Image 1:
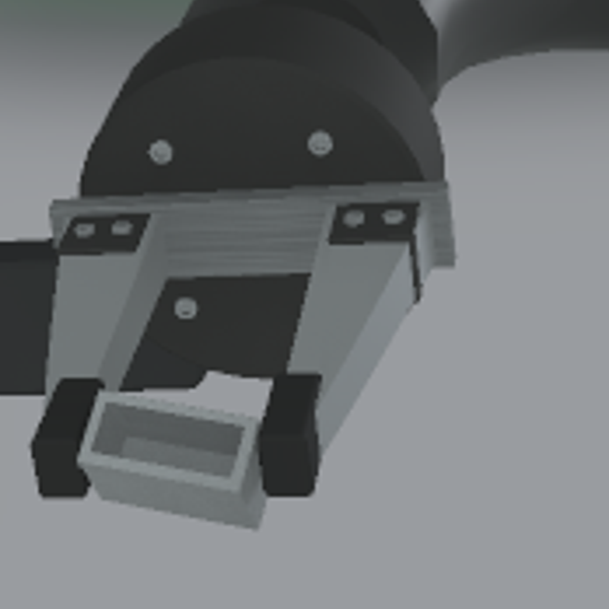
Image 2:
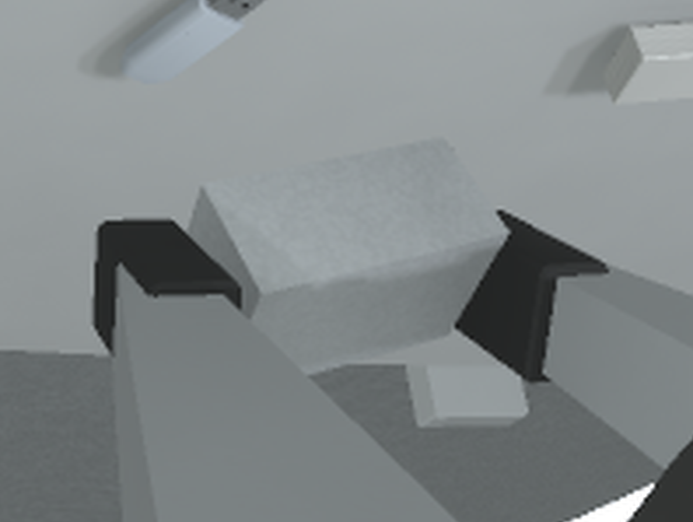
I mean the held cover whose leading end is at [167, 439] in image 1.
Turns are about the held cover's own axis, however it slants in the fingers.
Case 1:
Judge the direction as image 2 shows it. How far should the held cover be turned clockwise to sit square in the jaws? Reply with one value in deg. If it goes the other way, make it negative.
12
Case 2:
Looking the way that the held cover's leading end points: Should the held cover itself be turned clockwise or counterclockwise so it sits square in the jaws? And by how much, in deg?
clockwise, 12°
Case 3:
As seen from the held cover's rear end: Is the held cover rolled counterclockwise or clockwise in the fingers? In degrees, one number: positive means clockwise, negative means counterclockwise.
-12
